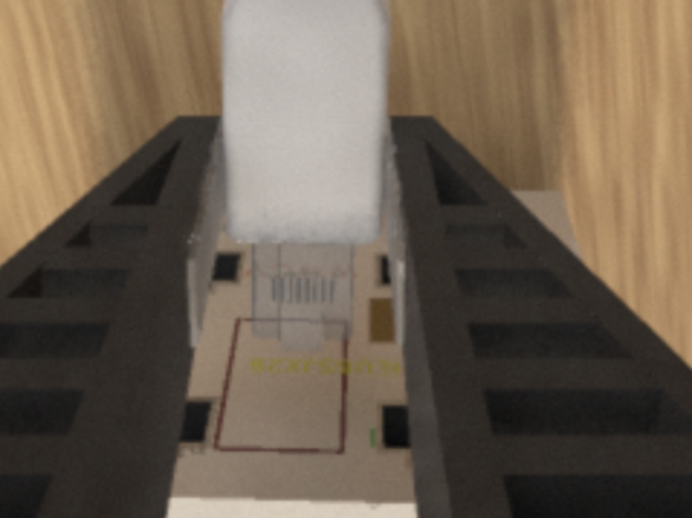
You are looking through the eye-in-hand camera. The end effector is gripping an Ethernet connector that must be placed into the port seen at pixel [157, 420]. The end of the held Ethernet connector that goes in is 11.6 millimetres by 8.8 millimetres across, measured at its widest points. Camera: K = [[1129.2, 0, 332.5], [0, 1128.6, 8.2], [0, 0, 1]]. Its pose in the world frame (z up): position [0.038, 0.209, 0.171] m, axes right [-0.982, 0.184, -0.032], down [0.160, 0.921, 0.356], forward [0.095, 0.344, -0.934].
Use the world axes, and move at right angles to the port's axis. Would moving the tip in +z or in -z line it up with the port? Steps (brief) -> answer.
Move right ≈ -17.6 mm, along [-0.97, 0.18, -0.14]
Move away from the camera ≈ -4.1 mm, along [0.14, -0.03, -0.99]
z: -17.6 × -0.14 + -4.1 × -0.99 = 6.5 mm
=> +z

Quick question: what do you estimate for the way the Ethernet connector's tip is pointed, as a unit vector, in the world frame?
[0.21, 0.98, -0.04]

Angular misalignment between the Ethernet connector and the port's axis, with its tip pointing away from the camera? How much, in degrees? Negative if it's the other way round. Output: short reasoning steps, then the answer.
Tip at (302, 322)
30 mm back along its center line: (305, 100)
If it were straight, that would be at (300, 96)
The difference has a component of 4.7 px towards the camera
At about 3.96 px/mm, that's 4.7 / 3.96 = 1.2 mm
Its tail end leans asin(1.2 / 30) = 2° that way, so its tip points away from the camera
=> 2

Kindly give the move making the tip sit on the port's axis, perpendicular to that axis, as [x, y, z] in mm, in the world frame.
[16.6, -3.1, 6.5]

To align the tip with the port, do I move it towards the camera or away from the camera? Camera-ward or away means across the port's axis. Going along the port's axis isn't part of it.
towards

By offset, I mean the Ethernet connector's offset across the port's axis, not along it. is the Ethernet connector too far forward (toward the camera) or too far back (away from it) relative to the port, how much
too far back, 4.1 mm

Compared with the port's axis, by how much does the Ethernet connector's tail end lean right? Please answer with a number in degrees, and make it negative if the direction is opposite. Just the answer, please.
1

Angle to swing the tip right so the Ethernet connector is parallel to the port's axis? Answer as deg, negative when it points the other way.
1
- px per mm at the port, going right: 8.6
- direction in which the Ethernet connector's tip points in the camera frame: [-0.02, 0.92, 0.39]
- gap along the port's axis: 9.6 mm
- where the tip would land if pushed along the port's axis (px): (302, 387)
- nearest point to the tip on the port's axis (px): (152, 354)
